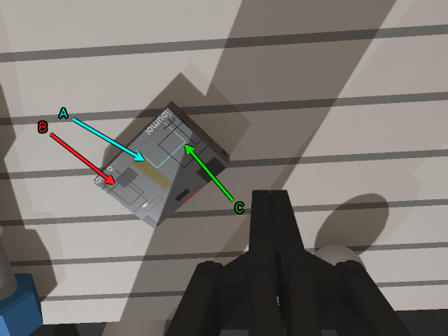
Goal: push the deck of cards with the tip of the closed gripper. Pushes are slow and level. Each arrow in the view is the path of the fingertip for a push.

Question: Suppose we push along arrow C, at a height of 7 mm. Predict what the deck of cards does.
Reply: It slides, and turns counterclockwise by about 40° (seen from above).
